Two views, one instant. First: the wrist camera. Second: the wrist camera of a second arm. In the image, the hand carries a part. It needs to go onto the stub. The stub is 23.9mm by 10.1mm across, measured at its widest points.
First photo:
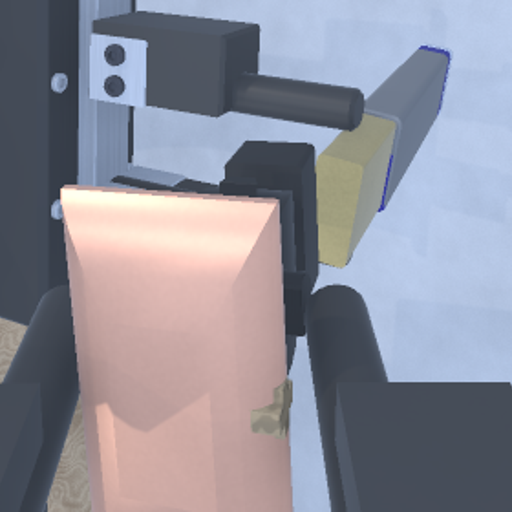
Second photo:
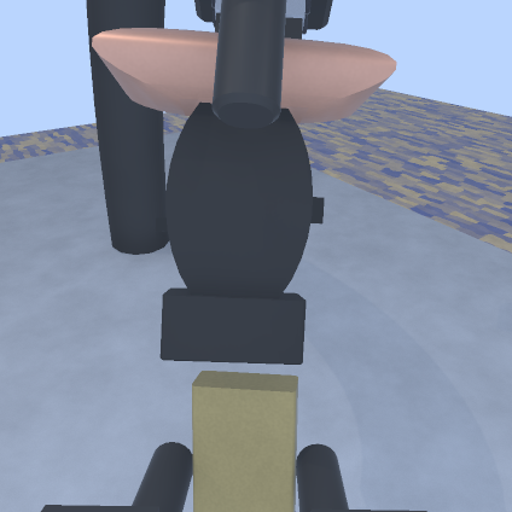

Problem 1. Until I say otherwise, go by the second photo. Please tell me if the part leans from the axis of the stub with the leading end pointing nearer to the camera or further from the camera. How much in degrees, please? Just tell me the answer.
6° nearer

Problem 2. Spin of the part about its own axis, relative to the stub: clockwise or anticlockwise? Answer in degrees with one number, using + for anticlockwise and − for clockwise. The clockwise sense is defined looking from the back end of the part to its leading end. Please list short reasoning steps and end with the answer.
Across its leading end, its midline runs from [164, 351] to [298, 356]
Matched to the stub, that would run from [167, 349] to [298, 359]
So it's rolled about 11° anticlockwise
Answer: +11

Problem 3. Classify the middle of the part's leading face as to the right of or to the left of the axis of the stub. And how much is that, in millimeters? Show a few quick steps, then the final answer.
Leading end at [232, 354], stub at [246, 380]
Gap along the axis ≈ 9.2 mm
Pushed straight on, it lands at [232, 394]
Its miss has a component of 14.1 px to the left
Scale that way ≈ 4.45 px/mm
Offset = 14.1 / 4.45 = 3.2 mm
Answer: 3.2 mm left

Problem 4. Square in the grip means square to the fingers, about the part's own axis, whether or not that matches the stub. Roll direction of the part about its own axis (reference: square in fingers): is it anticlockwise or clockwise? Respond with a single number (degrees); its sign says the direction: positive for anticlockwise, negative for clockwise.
+3

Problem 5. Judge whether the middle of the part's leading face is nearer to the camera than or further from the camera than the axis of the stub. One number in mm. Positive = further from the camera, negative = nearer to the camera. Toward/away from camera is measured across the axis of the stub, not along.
-7.9

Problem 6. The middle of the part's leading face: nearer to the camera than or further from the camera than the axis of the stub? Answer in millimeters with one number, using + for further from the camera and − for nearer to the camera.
-7.9
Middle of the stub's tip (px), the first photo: [331, 211]
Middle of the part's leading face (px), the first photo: [281, 208]
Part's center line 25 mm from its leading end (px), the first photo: [248, 267]
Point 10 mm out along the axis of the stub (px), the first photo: [317, 229]
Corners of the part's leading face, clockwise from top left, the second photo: [168, 344], [294, 348], [303, 365], [159, 360]
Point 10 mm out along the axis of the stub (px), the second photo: [246, 339]
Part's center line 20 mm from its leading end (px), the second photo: [236, 261]
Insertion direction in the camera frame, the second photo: [-0.01, 0.99, 0.16]
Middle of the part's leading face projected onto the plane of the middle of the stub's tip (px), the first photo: [295, 192]
